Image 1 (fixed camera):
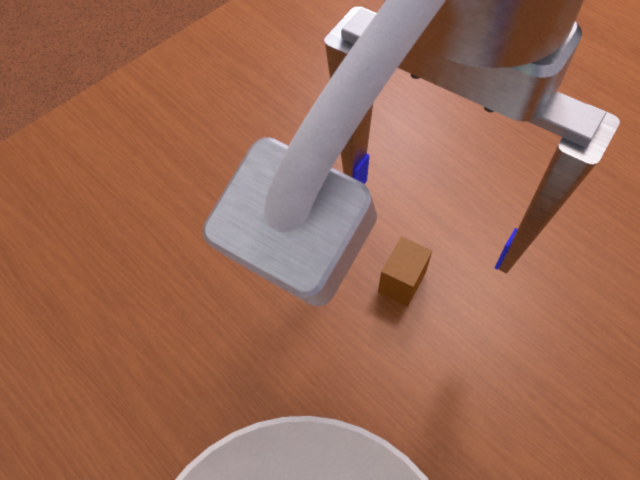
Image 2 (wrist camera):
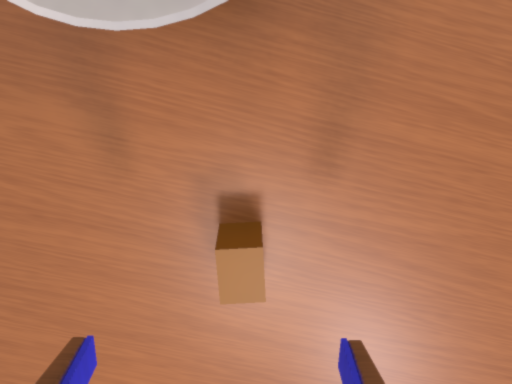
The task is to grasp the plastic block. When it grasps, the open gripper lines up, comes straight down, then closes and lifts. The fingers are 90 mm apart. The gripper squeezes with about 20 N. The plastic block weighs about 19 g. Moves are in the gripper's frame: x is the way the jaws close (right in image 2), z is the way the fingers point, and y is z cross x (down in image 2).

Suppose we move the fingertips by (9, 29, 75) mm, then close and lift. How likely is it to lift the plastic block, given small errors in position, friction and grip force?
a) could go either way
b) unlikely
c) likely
b

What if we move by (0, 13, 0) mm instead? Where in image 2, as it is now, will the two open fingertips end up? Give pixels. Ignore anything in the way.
(99, 376) and (336, 378)

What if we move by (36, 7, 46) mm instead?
(206, 295) and (393, 298)

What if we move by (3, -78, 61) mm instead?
(129, 110) and (333, 115)
